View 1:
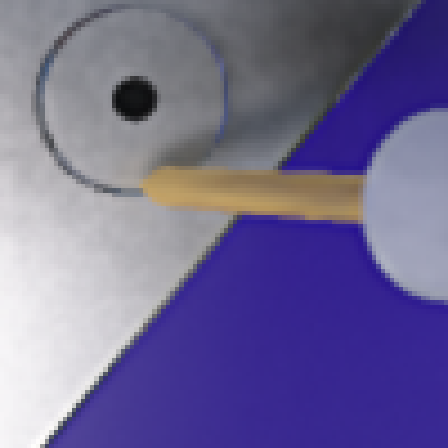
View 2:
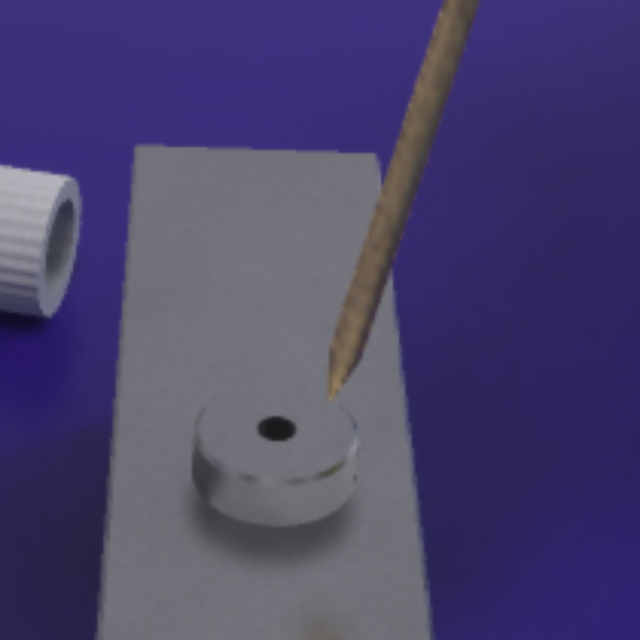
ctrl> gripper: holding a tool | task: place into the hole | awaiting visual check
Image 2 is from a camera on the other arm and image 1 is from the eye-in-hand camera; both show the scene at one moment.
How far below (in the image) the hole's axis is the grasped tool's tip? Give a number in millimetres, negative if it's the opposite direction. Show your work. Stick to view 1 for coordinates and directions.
Leading end at (141, 185), hole at (135, 99)
Gap along the axis ≈ 6.7 mm
Pushed straight in, it lands at (132, 183)
Its miss has a component of 84.1 px down in the image
Scale that way ≈ 13.64 px/mm
Offset = 84.1 / 13.64 = 6.2 mm
=> 6.2
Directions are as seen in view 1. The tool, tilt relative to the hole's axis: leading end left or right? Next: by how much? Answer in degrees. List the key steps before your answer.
Leading end at (141, 185)
30 mm back along its center line: (349, 198)
If it were straight, that would be at (194, 195)
The difference has a component of 158.8 px right
At about 16.93 px/mm, that's 158.8 / 16.93 = 9.4 mm
Its back end leans asin(9.4 / 30) = 18° that way, so its leading end points left
=> Left, 18°
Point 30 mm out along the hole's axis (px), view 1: (183, 90)
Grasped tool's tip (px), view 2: (329, 399)
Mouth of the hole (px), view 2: (276, 428)
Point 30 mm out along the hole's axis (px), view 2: (296, 121)
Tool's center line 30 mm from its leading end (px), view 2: (441, 62)
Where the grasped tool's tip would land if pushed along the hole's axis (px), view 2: (324, 465)
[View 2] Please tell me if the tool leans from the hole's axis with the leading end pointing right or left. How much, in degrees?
Left, 13°
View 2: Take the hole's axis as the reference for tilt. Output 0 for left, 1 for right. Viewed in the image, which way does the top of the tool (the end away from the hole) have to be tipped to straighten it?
0
